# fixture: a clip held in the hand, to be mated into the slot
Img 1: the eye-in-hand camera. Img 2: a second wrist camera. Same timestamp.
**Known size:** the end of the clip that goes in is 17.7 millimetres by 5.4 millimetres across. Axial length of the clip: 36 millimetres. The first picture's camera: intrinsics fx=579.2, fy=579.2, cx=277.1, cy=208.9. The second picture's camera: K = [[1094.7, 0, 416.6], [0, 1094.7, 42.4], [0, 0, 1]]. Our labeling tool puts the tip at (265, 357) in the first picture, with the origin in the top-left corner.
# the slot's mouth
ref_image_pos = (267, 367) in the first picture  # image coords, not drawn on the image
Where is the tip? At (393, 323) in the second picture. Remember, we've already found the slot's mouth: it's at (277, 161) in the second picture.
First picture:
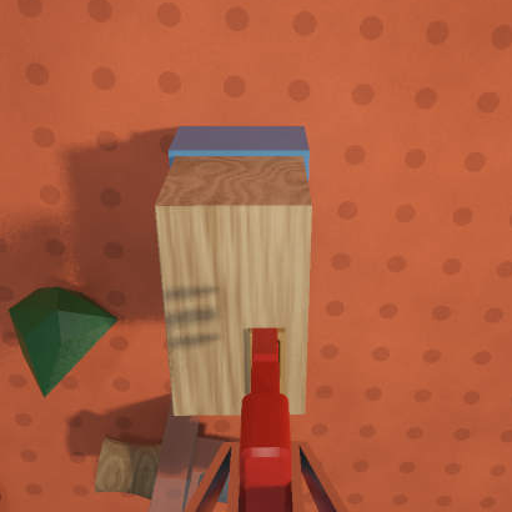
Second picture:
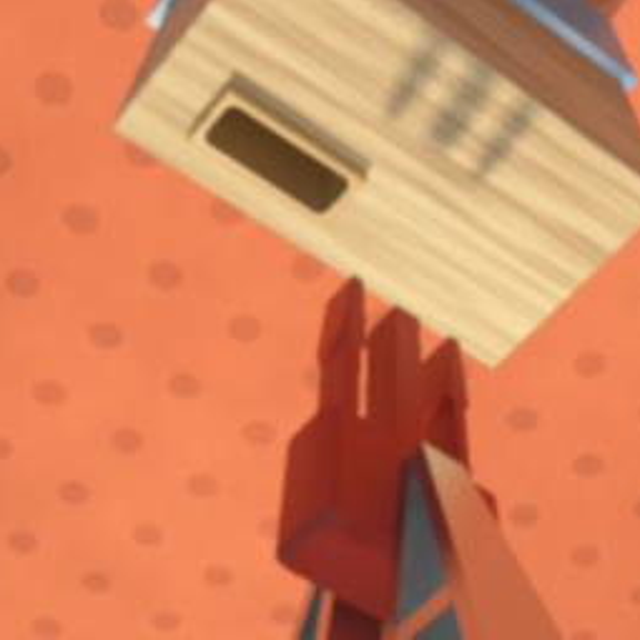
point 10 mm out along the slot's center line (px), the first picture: (267, 395)
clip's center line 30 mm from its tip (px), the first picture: (265, 470)
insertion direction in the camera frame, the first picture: [-0.02, -0.42, 0.91]
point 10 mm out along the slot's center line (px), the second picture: (269, 204)
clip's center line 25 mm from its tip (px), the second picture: (394, 493)
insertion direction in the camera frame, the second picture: [-0.02, -0.42, 0.91]
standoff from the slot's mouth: 18.3 mm
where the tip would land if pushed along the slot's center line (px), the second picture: (393, 232)
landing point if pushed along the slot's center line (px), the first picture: (264, 309)
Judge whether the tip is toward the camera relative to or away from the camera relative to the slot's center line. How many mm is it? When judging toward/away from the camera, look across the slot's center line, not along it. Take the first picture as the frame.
toward, 18.3 mm
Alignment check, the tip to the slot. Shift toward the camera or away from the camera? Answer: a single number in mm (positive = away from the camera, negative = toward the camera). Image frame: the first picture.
18.3
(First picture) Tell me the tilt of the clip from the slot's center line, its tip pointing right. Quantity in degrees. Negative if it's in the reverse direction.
0
